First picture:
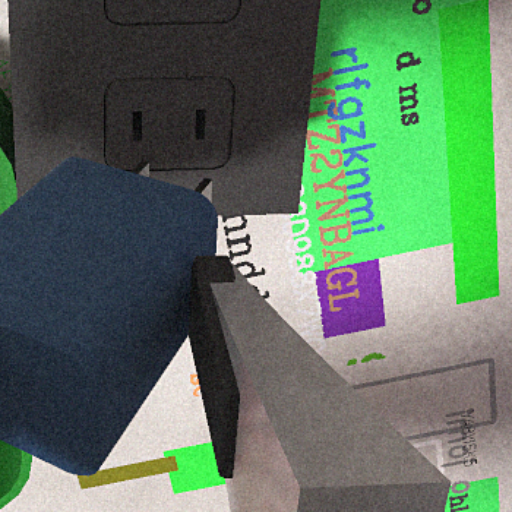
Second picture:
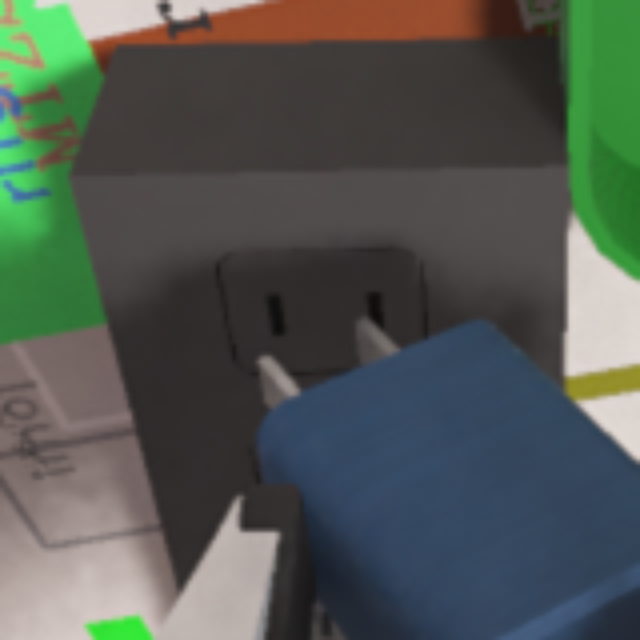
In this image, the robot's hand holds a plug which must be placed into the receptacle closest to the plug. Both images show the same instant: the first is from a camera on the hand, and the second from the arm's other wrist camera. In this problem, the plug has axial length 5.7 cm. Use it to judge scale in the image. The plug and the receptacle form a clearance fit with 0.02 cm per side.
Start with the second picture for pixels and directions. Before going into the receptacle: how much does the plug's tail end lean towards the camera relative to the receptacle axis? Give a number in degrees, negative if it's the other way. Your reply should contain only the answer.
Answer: 9

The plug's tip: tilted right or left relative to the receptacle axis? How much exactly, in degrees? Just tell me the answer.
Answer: 32° left

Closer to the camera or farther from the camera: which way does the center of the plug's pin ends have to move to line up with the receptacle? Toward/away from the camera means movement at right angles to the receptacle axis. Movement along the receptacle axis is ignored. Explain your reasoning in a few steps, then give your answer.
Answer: The second picture: tip at (314, 357), receptacle at (325, 313)
The first picture: tip at (176, 183), receptacle at (168, 125)
Let g be the gap along the axis, d the offset away from the second picture's camera, and s the offset to the right in the second picture
s ≈ -0.8 mm
In the second picture it looks 5.2 mm out along the axis: 0.64 g + 0.77 d = 5.2
In the first picture it looks 10.8 mm out along the axis: 0.47 g - 0.79 d - 0.4 s = 10.8
Solving: g = 14.0 mm, d = -4.9 mm
Answer: farther
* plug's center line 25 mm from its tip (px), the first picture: (113, 255)
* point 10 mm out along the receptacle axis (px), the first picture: (175, 149)
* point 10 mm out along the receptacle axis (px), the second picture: (319, 365)
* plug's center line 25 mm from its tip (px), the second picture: (423, 478)
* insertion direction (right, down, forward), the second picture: [-0.02, -0.68, 0.73]
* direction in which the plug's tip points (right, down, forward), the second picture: [-0.56, -0.54, 0.63]
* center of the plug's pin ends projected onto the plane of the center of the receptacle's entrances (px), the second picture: (323, 283)
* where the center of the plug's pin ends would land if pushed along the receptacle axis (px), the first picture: (167, 147)

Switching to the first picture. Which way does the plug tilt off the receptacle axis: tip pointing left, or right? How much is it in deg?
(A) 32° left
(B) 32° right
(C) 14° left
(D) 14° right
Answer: B

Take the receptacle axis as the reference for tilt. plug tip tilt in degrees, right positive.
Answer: 32
